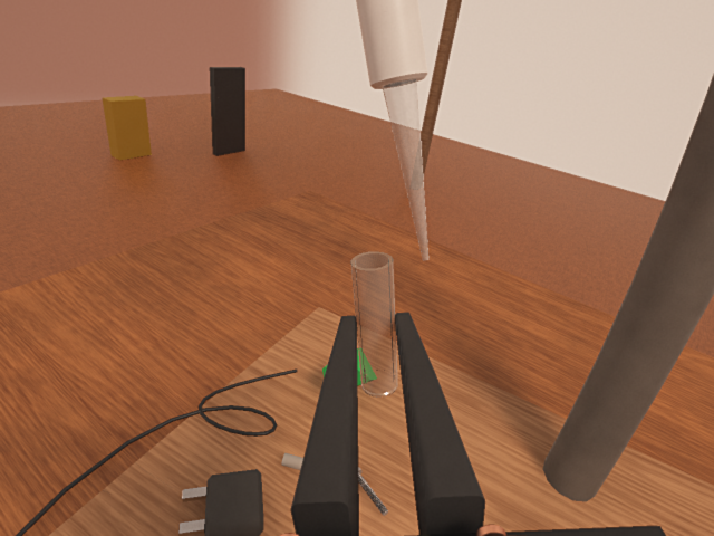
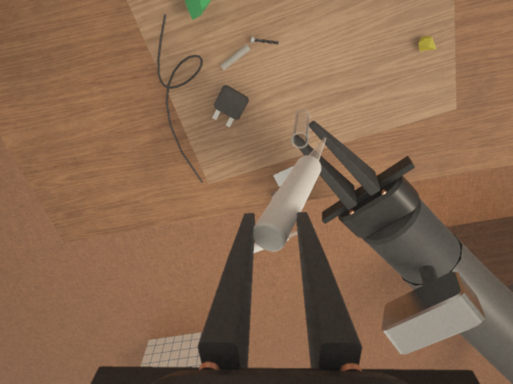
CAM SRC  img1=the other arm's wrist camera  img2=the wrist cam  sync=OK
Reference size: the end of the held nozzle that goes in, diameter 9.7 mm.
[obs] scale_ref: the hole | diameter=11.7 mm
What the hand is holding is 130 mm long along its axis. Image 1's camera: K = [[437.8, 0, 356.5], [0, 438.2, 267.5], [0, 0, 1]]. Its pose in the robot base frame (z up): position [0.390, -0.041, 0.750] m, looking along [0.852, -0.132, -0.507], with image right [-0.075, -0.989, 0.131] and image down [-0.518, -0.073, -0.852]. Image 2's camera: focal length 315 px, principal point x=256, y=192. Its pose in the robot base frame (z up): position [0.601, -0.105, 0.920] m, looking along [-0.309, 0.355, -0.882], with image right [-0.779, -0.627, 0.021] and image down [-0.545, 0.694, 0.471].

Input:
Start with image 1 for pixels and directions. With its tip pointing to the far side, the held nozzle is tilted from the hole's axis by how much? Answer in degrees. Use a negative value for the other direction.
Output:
-10
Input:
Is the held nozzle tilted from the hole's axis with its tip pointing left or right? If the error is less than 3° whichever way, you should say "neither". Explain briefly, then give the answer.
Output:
Tip at x=425, y=259
50 mm back along its center line: x=400, y=90
If it were straight, that would be at x=425, y=87
The difference has a component of 23.8 px left
At about 3.73 px/mm, that's 23.8 / 3.73 = 6.4 mm
Its back end leans asin(6.4 / 50) = 7° that way, so its tip points right
So: right
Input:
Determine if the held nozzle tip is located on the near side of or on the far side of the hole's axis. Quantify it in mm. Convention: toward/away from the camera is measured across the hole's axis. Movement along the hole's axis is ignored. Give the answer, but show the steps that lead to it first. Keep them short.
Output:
Image 1: tip at x=425, y=259, hole at x=371, y=260
Image 2: tip at x=324, y=138, hole at x=299, y=140
Let g be the gap along the axis, d the offset away from image 1's camera, and s the offset to the right in image 1
s ≈ 17.5 mm
In image 1 it looks -0.7 mm out along the axis: 0.9 g + 0.44 d - 0.03 s = -0.7
In image 2 it looks -3.3 mm out along the axis: 0.42 g - 0.64 d - 0.64 s = -3.3
Solving: g = 4.4 mm, d = -9.4 mm
So: 9.4 mm to the near side
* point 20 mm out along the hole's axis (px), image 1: x=368, y=204
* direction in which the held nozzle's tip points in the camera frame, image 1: [0.19, 0.94, 0.27]
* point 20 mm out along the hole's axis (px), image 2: x=298, y=151
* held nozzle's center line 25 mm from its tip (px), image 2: x=318, y=150
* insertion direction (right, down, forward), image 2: [0.16, -0.55, 0.82]
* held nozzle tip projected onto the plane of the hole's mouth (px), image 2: x=324, y=136
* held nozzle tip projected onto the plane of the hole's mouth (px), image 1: x=425, y=272
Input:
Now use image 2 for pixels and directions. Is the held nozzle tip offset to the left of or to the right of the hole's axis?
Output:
right
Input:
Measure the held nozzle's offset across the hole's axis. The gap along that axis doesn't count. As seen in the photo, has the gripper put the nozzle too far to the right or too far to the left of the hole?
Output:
It has put it too far to the right.
